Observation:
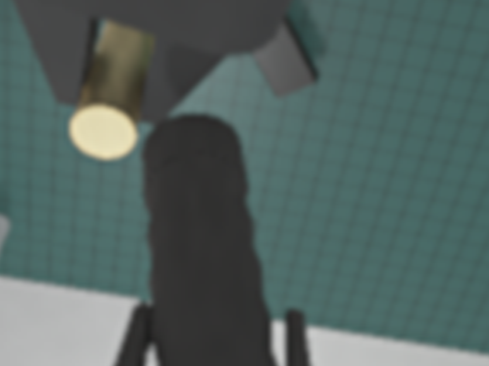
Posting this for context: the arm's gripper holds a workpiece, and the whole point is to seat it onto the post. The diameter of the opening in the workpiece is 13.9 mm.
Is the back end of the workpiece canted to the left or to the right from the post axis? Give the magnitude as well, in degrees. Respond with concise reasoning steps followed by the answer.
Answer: Leading end at (191, 151)
50 mm back along its center line: (214, 351)
If it were straight, that would be at (162, 351)
The difference has a component of 50.7 px to the right
At about 6.14 px/mm, that's 50.7 / 6.14 = 8.3 mm
Its back end leans asin(8.3 / 50) = 10° that way, so its leading end points to the left
So: right, 10°

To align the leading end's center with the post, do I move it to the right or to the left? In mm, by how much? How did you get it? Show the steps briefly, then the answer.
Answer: Leading end at (191, 151), post at (103, 132)
Gap along the axis ≈ 3.1 mm
Pushed straight on, it lands at (193, 141)
Its miss has a component of 89.9 px to the right
Scale that way ≈ 4.74 px/mm
Offset = 89.9 / 4.74 = 19.0 mm
So: left, 19.0 mm
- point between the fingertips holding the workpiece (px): (219, 314)
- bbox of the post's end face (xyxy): [71, 107, 134, 156]
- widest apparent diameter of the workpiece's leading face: 101 px
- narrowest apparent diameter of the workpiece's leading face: 76 px
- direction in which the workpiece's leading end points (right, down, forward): [-0.14, -0.62, 0.77]
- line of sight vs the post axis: 41°
